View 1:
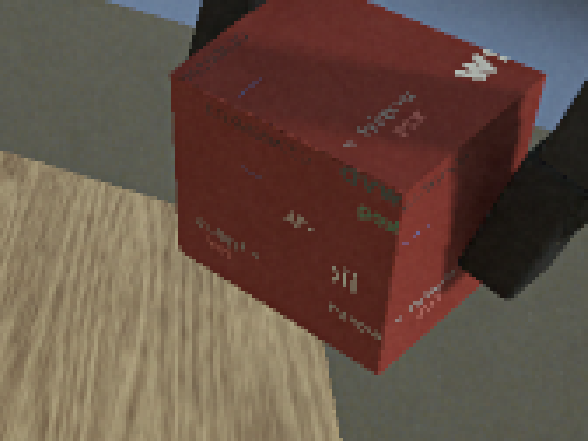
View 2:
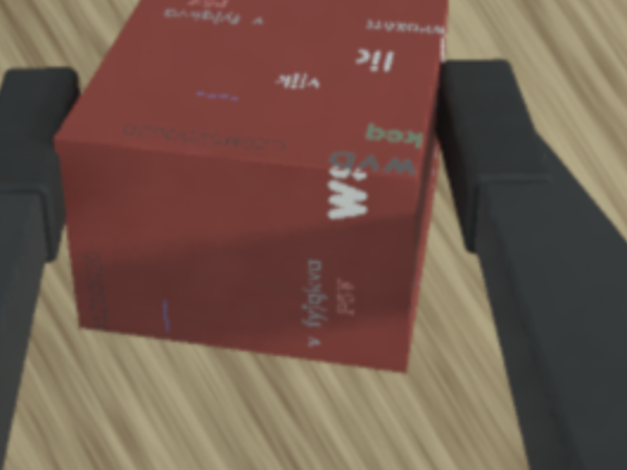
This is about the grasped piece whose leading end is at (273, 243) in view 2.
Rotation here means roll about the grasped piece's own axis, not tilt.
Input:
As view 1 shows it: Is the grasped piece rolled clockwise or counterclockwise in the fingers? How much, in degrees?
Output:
Counterclockwise, 13°
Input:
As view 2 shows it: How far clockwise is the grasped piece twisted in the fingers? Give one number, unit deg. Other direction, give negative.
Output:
13
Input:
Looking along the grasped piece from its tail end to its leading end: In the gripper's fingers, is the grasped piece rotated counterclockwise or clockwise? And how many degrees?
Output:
Clockwise, 13°
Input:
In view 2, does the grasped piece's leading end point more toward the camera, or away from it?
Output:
Away
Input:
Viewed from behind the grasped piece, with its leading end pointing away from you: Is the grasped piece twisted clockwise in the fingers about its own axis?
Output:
Yes
